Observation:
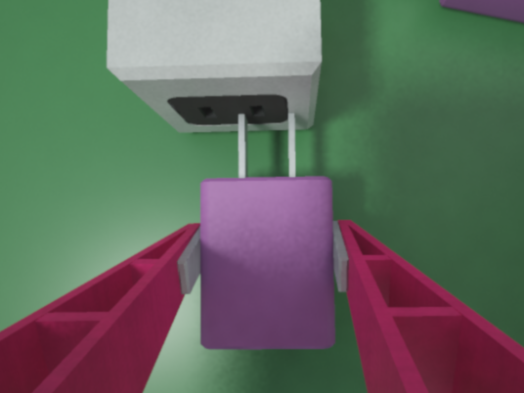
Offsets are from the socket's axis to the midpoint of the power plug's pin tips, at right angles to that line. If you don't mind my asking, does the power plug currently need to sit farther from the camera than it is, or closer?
closer

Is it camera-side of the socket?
No.

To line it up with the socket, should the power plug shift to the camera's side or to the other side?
the camera's side

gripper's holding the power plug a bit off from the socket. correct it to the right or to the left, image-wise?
to the left

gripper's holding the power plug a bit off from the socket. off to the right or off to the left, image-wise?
to the right

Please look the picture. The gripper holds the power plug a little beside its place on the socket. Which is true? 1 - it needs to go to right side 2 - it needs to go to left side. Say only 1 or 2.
2
